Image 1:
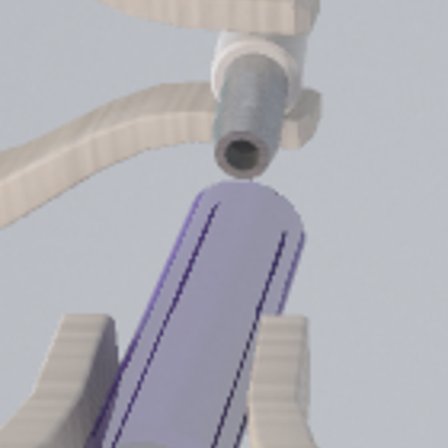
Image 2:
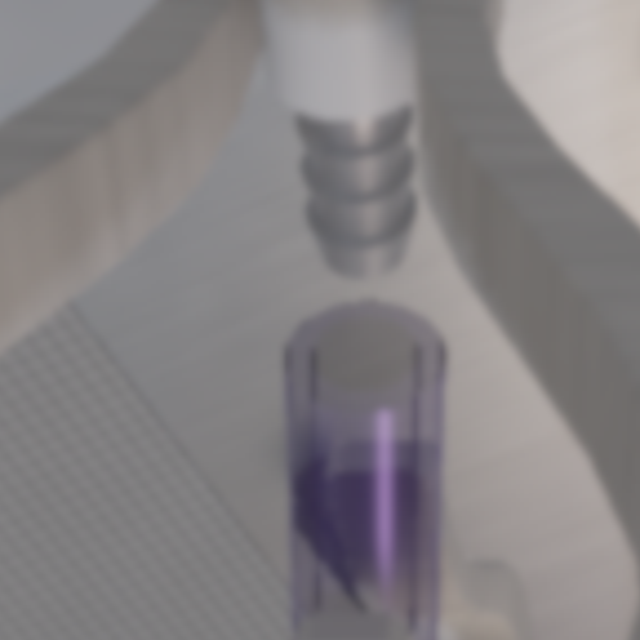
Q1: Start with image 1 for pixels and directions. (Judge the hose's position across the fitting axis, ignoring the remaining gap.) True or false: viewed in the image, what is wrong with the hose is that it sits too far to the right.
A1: True
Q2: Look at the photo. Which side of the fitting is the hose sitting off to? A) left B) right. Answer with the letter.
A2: B
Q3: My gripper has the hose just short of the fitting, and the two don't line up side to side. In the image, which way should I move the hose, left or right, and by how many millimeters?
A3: Left, 2.2 mm
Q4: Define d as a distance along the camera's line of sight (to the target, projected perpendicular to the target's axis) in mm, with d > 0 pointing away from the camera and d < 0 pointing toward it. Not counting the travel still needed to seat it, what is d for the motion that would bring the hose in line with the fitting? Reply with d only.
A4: -0.7
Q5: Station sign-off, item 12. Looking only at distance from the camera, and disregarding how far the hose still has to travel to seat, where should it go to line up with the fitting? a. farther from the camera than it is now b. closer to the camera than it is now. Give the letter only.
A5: b
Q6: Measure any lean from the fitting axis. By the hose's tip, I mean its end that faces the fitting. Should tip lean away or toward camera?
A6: away
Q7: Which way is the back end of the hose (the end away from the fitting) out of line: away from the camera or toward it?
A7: Away from the camera
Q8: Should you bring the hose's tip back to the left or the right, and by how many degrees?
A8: The left, 7°
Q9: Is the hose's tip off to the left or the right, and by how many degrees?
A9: The right, 7°
